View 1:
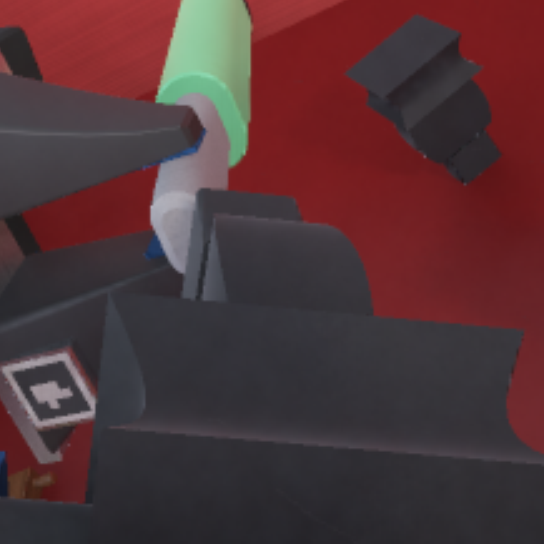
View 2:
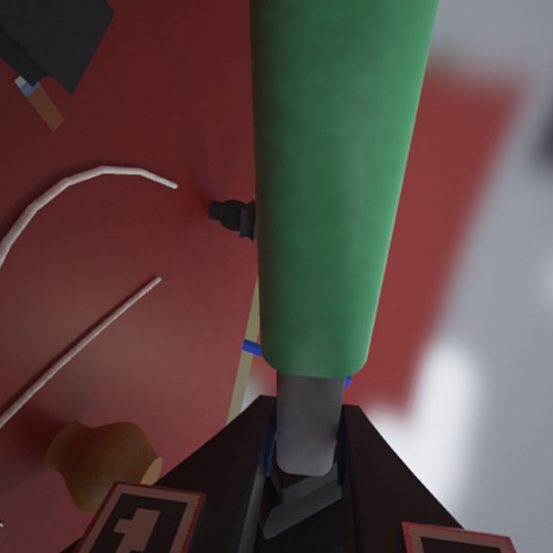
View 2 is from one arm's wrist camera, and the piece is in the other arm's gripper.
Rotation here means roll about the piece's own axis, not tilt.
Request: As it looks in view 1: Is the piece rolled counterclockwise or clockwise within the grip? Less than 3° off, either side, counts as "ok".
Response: Clockwise
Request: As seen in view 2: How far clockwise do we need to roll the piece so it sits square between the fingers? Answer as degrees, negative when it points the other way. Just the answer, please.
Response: 6
